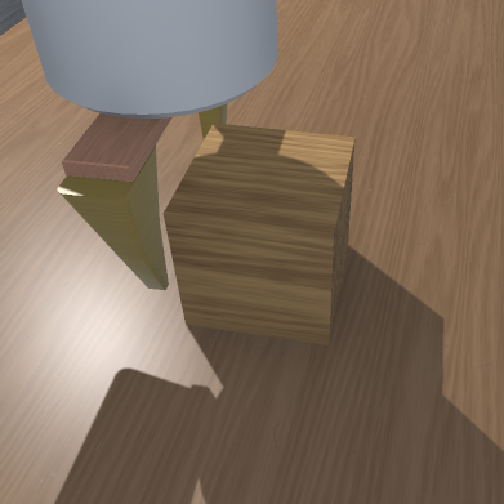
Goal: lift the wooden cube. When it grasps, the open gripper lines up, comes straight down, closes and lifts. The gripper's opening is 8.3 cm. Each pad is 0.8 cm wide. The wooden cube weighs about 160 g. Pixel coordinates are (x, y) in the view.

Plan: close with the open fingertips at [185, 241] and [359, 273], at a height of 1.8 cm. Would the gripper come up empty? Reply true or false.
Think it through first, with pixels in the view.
Way in: clear.
The fingers overlap it by 4.7 cm from their tips.
Width at the pads: 6.5 cm
Once gripped, the pads press on it about 5° from head-on.
Weight: about 160 g
Center of mass: [269, 231], 0.1 cm horizontally from the middle of where it's gripped
The pads can hold that.
Answer: false
